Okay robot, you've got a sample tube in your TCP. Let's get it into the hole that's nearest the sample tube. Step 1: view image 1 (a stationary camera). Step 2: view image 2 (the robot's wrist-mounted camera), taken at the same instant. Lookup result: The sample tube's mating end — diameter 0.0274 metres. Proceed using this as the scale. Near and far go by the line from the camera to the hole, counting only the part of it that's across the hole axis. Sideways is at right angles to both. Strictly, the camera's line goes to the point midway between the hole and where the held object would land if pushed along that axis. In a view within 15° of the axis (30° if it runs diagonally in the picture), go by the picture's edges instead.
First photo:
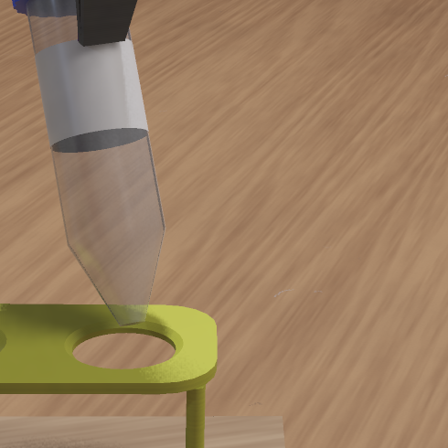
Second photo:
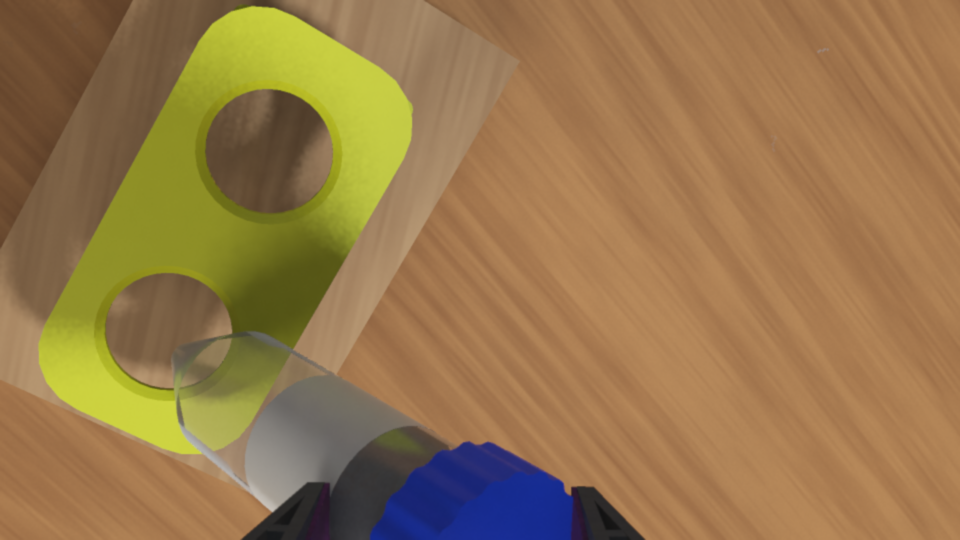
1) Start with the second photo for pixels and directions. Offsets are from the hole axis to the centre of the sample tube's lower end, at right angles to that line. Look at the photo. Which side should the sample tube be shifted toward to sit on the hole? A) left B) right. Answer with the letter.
A
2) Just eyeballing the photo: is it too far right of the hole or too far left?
It's too far right.
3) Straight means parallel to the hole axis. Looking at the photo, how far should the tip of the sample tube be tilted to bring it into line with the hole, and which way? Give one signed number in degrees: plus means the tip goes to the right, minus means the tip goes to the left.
30°
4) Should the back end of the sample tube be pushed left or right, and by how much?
Left, 30°
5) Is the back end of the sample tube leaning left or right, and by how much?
Right, 30°
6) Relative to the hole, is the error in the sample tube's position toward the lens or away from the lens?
Away from the lens
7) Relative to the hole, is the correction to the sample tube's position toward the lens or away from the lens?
Toward the lens
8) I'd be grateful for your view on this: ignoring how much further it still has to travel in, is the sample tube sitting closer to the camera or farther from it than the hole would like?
farther
